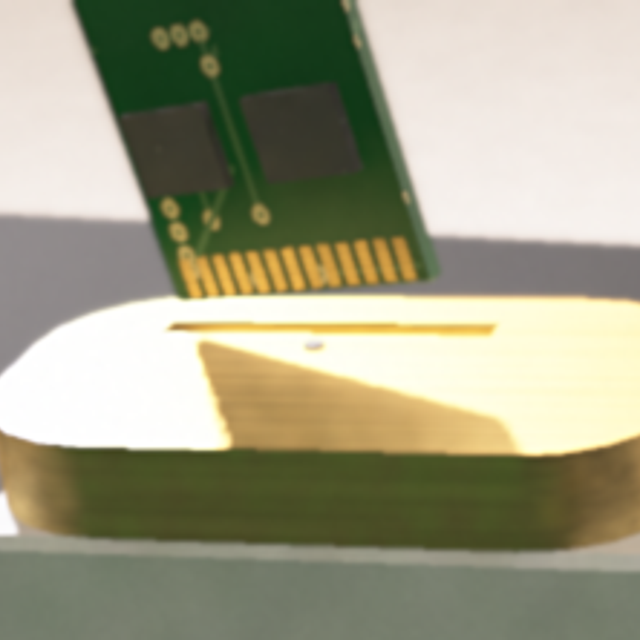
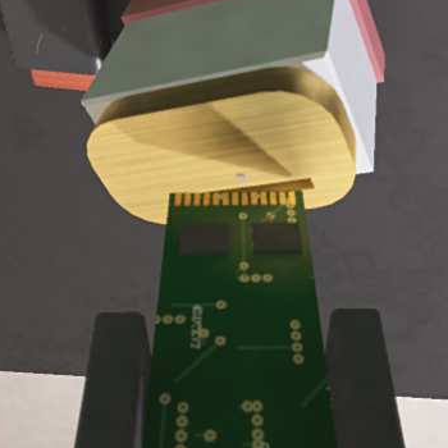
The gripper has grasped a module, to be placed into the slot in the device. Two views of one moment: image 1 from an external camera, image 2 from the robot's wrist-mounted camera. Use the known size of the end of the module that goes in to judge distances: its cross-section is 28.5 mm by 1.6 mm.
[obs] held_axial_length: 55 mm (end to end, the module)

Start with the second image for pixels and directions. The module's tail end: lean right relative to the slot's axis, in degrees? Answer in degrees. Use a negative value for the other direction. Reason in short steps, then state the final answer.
Tip at (236, 194)
50 mm back along its center line: (239, 430)
If it were straight, that would be at (173, 437)
The difference has a component of 61.4 px right
At about 6.61 px/mm, that's 61.4 / 6.61 = 9.3 mm
Its tail end leans asin(9.3 / 50) = 11° that way, so its tip points left
Answer: +11
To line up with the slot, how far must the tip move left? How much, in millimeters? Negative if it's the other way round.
-2.6
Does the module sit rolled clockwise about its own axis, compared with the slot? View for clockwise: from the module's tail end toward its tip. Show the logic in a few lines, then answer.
Across its tip, its midline runs from (169, 194) to (302, 193)
Matched to the slot, that would run from (175, 212) to (299, 175)
So it's rolled about 21° clockwise
Answer: yes
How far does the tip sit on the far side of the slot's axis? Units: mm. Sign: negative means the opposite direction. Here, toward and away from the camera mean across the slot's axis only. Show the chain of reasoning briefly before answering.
The second image: tip at (236, 194), slot at (249, 191)
The first image: tip at (305, 289), slot at (328, 328)
Let g be the gap along the axis, d the offset away from the second image's camera, and s the offset to the right in the second image
s ≈ -2.6 mm
In the second image it looks 1.1 mm out along the axis: 0.75 g + 0.66 d + 0.01 s = 1.1
In the first image it looks -1.6 mm across the axis (right is positive): 0.76 d - 0.65 s = -1.6
Solving: g = 5.3 mm, d = -4.3 mm
Answer: -4.3
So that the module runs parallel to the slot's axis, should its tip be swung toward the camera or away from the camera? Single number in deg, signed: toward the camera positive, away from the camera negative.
+6
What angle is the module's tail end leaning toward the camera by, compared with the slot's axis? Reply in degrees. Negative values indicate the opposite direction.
+6
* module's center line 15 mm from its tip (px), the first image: (247, 119)
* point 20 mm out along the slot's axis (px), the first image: (302, 102)
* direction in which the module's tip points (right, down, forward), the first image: [0.28, 0.86, 0.43]
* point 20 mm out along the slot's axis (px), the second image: (231, 266)
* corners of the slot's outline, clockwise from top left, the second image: (188, 195), (310, 178), (314, 187), (192, 203)
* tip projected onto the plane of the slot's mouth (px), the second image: (240, 175)
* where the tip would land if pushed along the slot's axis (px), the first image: (312, 349)
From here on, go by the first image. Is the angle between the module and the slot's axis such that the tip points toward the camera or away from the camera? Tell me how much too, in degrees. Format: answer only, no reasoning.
toward, 4°
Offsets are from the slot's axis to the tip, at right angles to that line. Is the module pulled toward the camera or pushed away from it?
pulled
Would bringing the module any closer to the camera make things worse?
Yes
